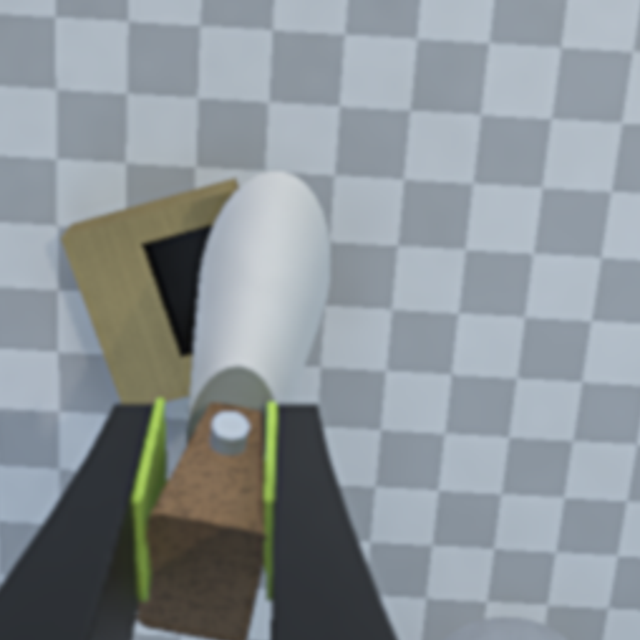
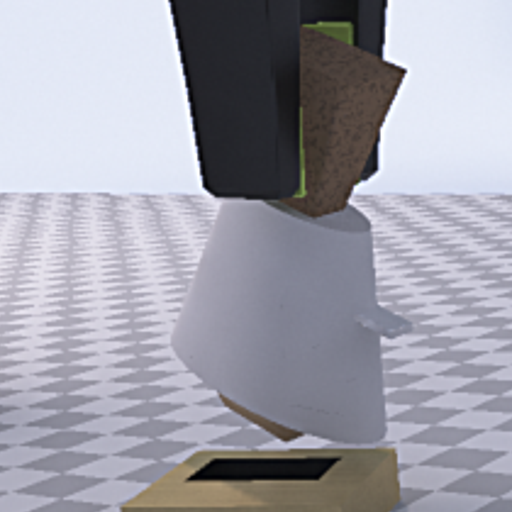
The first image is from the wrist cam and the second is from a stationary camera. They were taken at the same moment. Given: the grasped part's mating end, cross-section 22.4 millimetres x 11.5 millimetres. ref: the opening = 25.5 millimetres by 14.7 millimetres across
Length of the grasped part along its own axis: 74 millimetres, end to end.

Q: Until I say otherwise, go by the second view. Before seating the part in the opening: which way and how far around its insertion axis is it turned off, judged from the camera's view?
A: clockwise 26°
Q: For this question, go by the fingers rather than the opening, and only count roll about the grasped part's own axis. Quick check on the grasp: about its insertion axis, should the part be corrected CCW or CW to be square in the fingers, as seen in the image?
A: CCW
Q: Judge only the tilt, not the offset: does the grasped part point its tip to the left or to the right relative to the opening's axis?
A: Left
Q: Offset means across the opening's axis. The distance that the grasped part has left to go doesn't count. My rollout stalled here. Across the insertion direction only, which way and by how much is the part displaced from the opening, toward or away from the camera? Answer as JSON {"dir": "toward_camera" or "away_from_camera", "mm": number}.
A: {"dir": "away_from_camera", "mm": 17}
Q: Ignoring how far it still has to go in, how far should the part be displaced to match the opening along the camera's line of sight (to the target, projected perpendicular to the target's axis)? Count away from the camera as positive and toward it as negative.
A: -17 mm
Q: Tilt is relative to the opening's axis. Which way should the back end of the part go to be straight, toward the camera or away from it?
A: Away from the camera, by 17°.
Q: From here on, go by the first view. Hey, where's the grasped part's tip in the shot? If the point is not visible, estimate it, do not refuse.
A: (269, 261)
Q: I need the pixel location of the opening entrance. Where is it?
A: (195, 292)
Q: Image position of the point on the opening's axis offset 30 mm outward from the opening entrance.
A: (179, 352)
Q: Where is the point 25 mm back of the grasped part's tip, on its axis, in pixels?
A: (250, 349)
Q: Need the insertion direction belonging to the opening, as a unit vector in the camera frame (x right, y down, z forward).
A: [0.01, -0.31, 0.95]
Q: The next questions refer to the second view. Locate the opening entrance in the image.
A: (264, 469)
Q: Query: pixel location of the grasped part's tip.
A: (271, 417)
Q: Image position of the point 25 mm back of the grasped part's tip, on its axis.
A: (287, 302)
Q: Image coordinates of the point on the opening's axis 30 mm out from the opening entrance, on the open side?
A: (247, 308)
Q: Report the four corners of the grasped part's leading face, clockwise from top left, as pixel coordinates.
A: (224, 406), (256, 394), (317, 429), (286, 443)
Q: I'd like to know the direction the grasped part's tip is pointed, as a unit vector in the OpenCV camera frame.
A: [-0.19, 0.88, 0.43]
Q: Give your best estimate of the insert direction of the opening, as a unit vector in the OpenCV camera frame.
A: [0.06, 0.98, 0.20]
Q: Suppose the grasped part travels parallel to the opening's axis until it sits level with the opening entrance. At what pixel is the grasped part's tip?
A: (273, 444)
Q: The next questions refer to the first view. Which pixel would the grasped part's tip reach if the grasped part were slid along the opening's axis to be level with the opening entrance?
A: (269, 252)
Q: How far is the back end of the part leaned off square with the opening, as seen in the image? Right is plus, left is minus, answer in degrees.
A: -3°
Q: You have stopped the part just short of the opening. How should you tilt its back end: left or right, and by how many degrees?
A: Right, 3°
